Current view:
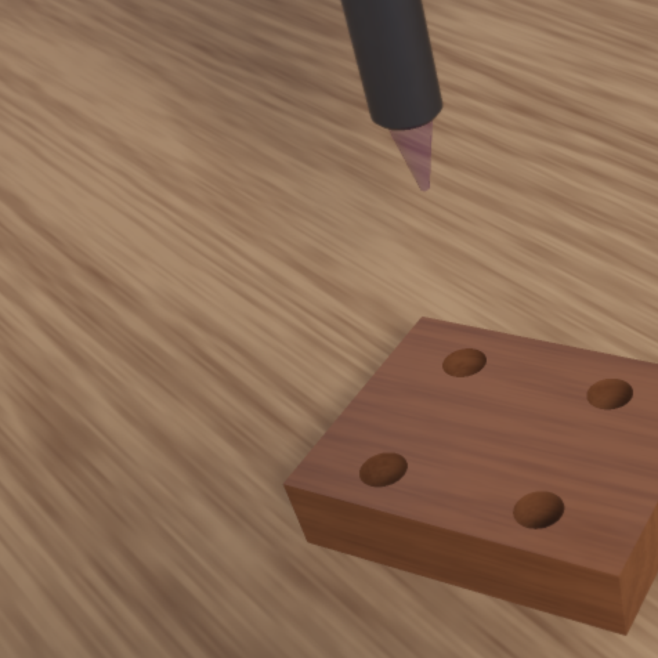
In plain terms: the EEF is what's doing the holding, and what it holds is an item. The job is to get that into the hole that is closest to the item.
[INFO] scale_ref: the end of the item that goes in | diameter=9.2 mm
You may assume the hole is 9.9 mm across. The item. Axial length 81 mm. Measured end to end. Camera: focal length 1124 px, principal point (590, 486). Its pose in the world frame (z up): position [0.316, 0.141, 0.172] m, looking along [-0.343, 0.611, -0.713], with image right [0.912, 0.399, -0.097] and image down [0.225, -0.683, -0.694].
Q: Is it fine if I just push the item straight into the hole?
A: Yes. It's lined up and straight, so push it straight in.
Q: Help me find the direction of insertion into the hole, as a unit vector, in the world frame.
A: [0.00, 0.00, -1.00]
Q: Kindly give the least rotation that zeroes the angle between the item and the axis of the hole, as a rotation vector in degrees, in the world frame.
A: [0, 0, 0]
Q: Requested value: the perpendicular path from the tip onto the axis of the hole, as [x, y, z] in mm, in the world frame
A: [0.1, -0.2, 0.0]
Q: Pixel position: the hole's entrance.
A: (464, 362)
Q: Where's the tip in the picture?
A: (424, 188)
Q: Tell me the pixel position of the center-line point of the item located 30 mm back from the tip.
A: (389, 35)
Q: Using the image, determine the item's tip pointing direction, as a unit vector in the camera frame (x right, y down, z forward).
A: [0.10, 0.70, 0.71]
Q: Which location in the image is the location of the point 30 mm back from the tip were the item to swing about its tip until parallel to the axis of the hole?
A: (389, 35)
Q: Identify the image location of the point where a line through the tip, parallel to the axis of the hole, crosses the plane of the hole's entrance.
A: (464, 362)
